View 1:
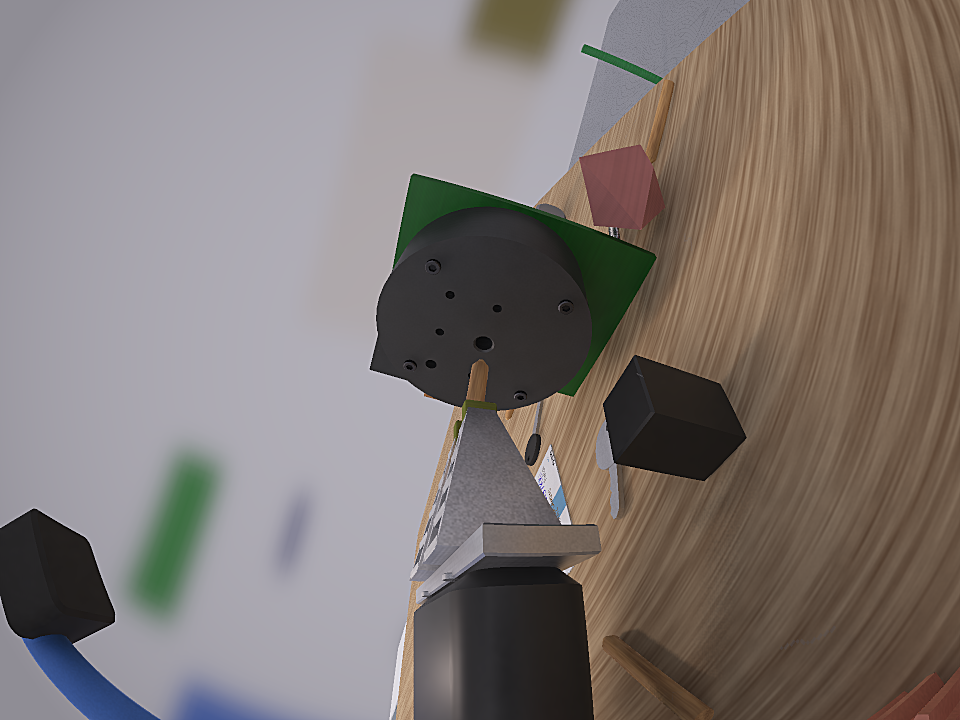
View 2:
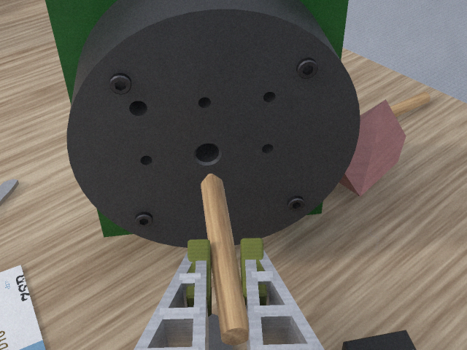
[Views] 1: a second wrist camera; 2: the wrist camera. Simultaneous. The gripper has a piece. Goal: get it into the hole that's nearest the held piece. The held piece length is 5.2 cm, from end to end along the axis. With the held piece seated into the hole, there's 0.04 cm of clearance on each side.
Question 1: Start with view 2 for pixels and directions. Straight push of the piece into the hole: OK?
Yes. It's lined up and straight, so slide it straight in.
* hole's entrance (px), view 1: (483, 344)
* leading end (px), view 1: (481, 361)
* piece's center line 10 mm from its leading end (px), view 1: (478, 379)
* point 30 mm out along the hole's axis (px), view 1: (475, 399)
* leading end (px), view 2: (210, 176)
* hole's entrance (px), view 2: (207, 154)
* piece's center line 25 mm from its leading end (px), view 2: (220, 240)
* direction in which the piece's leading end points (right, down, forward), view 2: [-0.13, -0.64, 0.76]
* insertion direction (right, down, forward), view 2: [-0.14, -0.64, 0.76]
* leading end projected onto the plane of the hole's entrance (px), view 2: (207, 154)
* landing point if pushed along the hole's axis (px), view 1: (483, 344)
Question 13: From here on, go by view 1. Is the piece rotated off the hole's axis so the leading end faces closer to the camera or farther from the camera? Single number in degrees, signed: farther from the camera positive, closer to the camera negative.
0
